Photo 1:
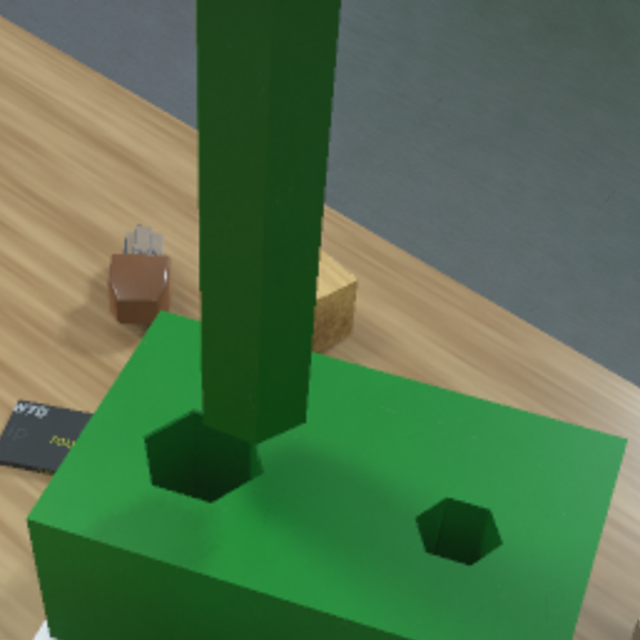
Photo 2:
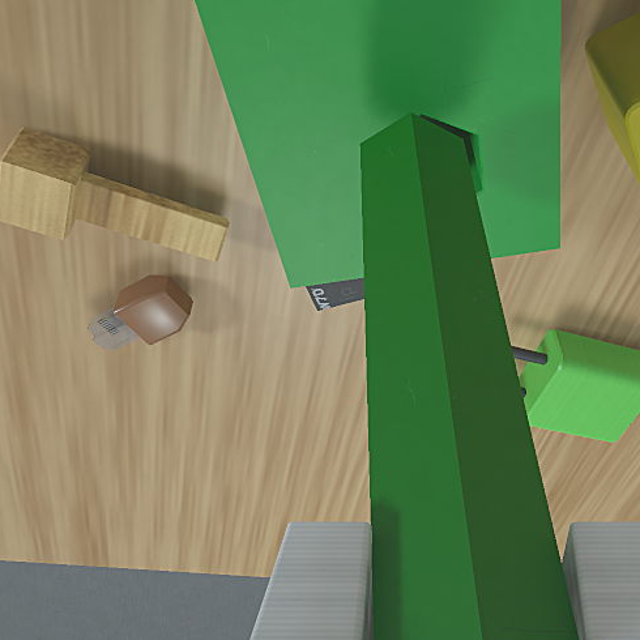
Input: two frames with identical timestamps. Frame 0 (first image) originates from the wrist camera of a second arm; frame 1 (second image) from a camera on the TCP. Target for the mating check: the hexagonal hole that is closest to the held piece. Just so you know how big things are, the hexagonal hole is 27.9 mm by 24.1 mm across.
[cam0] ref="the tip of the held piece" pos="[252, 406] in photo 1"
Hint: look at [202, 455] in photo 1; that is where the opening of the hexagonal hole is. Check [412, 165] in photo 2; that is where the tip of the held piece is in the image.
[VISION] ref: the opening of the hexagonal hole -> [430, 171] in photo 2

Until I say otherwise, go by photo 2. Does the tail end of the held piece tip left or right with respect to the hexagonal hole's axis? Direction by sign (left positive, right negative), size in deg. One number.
0
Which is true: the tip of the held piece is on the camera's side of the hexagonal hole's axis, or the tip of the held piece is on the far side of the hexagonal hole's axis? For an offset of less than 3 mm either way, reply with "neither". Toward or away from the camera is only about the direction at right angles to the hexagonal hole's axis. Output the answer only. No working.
Camera's side
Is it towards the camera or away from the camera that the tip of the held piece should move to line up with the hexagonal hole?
Away
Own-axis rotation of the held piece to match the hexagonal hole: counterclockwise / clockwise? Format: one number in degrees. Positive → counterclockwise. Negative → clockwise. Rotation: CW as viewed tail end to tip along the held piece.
6
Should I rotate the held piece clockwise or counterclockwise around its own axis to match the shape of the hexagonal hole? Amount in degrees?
Counterclockwise, 6 deg
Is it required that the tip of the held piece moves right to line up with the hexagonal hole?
Yes
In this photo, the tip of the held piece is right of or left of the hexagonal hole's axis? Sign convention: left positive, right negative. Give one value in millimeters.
3.8
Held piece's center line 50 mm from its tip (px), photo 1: [259, 194]
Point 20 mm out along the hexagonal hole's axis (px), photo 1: [201, 386]
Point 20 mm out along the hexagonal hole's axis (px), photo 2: [437, 217]
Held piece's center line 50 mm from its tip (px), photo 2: [431, 315]
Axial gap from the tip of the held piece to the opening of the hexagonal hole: 14.6 mm
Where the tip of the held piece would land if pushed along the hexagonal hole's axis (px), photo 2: [408, 133]
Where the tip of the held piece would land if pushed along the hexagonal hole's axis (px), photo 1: [251, 456]
